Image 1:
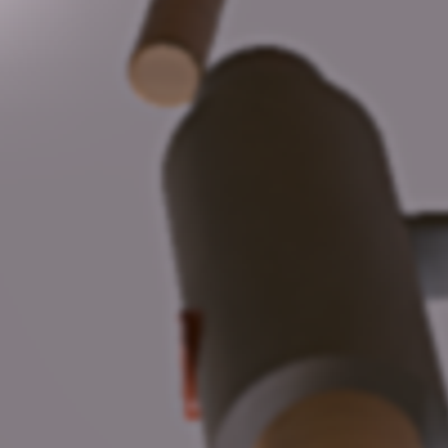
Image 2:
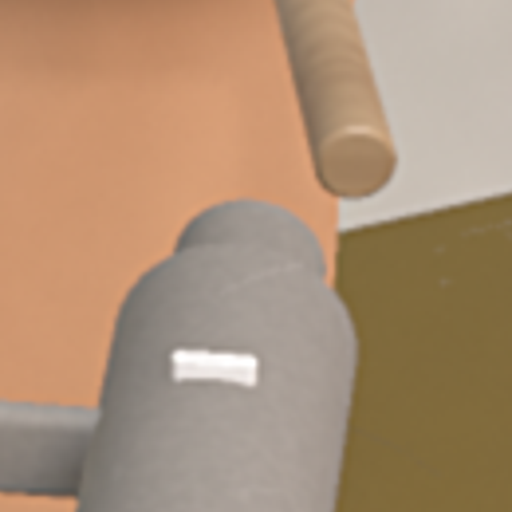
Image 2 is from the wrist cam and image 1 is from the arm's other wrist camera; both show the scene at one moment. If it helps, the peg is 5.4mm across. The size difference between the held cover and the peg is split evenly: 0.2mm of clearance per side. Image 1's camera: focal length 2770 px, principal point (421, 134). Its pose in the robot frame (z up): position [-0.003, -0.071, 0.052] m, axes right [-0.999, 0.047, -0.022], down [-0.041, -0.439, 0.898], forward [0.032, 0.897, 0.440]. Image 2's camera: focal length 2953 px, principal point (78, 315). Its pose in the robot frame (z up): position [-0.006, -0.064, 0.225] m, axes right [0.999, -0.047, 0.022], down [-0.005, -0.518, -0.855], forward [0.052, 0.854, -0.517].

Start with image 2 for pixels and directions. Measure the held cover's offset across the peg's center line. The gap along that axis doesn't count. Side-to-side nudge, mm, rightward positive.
8.0 mm

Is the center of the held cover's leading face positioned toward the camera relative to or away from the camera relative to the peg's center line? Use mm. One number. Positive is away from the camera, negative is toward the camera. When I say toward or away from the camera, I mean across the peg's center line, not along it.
0.1

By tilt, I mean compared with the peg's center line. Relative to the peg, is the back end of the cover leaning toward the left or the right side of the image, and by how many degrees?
Toward the left side, 10.5 degrees

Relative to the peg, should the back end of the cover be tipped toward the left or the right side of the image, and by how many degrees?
Toward the right side, 10.5 degrees
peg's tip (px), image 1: (164, 75)
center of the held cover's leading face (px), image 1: (261, 109)
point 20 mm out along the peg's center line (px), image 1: (124, 207)
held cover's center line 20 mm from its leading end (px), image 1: (290, 248)
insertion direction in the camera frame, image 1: [0.05, -0.44, 0.90]
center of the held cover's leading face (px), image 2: (249, 264)
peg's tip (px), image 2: (356, 165)
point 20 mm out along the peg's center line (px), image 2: (399, 326)
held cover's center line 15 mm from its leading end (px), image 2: (225, 394)
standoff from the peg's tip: 9.1 mm
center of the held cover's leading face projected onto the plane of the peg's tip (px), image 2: (235, 194)
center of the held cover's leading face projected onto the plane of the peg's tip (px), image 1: (274, 52)

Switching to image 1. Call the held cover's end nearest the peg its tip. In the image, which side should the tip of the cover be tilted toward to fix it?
Right

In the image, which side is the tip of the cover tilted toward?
Left
